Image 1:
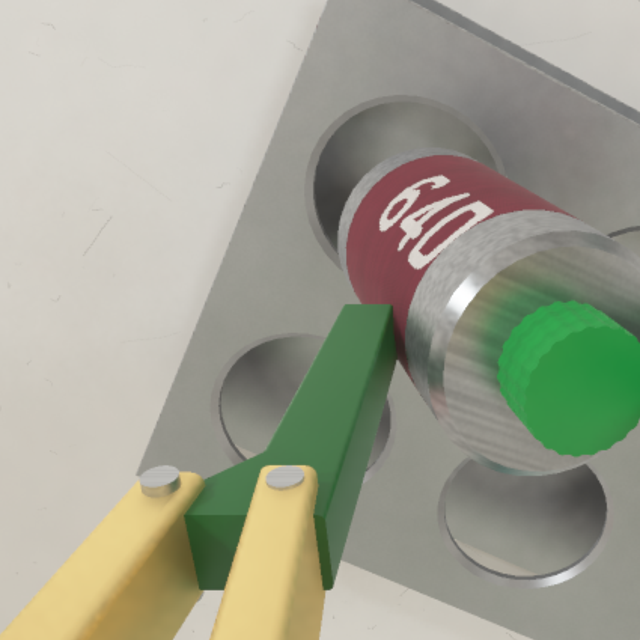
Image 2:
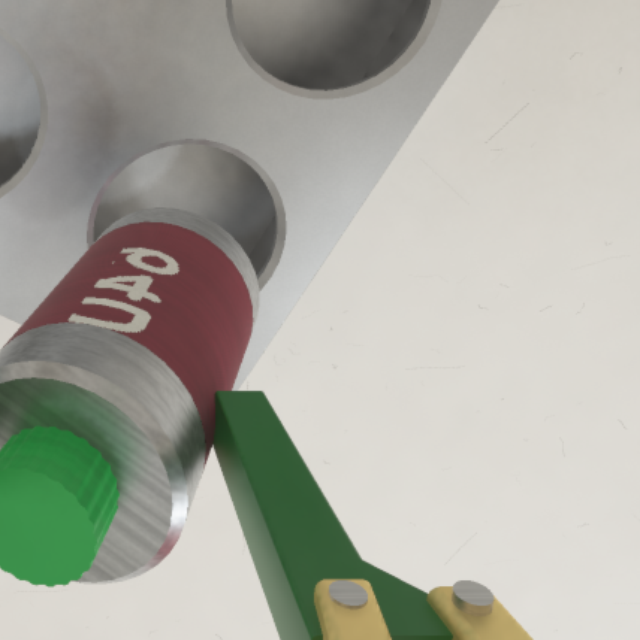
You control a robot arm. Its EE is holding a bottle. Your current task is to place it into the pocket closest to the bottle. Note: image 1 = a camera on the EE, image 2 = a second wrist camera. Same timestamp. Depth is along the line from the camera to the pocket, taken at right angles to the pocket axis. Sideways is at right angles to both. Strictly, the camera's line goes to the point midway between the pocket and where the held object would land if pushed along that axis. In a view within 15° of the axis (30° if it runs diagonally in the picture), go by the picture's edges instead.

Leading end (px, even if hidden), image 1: [426, 237]
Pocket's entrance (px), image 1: [407, 200]
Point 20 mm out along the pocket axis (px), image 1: [397, 219]
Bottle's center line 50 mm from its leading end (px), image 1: [494, 301]
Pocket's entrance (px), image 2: [186, 235]
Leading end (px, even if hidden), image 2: [171, 287]
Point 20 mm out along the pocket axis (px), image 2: [197, 262]
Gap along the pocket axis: 36.2 mm
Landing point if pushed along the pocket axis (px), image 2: [154, 235]
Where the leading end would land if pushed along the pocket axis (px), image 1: [440, 200]
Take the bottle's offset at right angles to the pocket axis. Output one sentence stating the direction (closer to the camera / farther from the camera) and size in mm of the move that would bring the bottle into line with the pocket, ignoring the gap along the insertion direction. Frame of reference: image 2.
Move it 3.4 mm farther from the camera.
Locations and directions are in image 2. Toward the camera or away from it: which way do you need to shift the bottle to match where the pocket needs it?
Away
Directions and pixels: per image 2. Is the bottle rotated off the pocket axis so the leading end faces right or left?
Right
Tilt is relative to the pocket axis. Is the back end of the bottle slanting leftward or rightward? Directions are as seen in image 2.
It slants leftward.
